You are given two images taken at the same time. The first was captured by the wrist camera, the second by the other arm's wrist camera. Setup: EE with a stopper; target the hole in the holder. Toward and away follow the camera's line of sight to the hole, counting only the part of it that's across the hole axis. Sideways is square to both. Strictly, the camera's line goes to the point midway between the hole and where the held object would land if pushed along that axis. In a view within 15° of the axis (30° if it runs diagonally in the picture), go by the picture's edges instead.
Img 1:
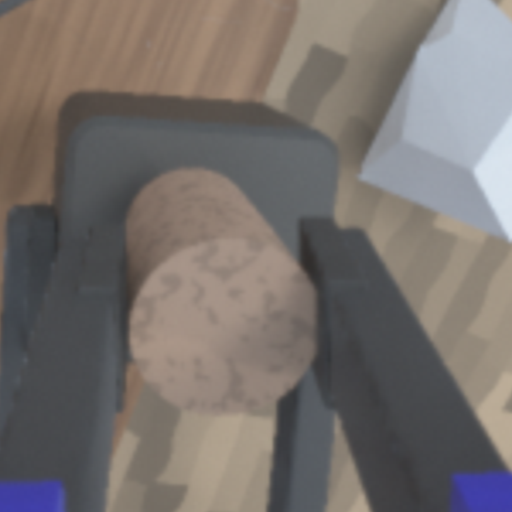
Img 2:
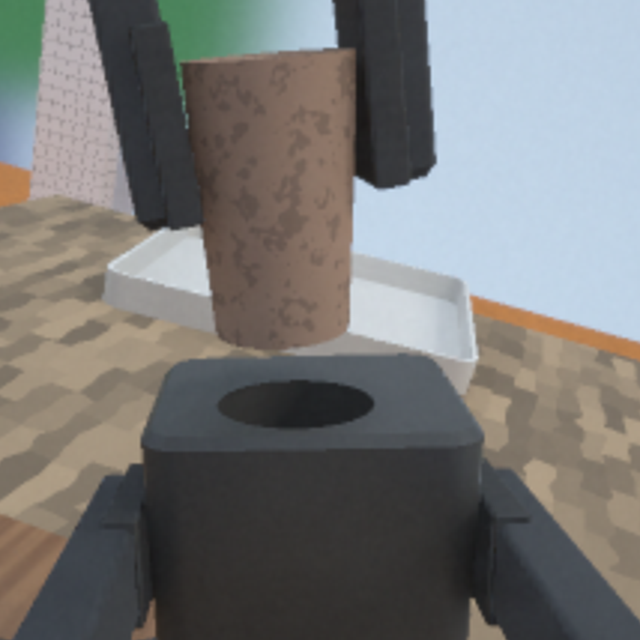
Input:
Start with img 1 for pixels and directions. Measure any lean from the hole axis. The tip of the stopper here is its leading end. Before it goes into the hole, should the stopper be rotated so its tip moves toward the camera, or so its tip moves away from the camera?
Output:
It should be rotated so its tip moves away from the camera.

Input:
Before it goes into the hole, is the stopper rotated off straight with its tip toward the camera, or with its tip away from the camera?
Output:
It's rotated with its tip toward the camera.

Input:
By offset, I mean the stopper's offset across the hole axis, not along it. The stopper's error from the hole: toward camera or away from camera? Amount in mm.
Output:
Toward camera, 11 mm.

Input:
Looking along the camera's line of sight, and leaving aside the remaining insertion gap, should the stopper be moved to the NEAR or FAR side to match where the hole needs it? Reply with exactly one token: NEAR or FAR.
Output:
FAR

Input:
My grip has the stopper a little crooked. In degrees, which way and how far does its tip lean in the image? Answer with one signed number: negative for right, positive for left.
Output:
-4.6°
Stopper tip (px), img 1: (189, 230)
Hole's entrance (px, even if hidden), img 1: (184, 284)
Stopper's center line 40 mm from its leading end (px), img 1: (223, 323)
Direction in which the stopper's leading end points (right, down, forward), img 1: [-0.05, -0.31, 0.95]
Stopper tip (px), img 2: (282, 327)
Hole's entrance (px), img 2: (295, 402)
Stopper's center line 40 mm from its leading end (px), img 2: (268, 70)
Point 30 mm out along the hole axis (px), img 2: (293, 208)
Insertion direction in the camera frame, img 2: [0.03, 0.93, 0.38]
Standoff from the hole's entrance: 9 mm
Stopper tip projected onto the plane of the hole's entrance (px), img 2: (282, 380)
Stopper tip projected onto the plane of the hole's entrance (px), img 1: (181, 218)

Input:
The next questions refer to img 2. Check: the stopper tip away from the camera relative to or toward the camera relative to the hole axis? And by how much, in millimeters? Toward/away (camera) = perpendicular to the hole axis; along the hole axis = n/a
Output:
Away, 13 mm
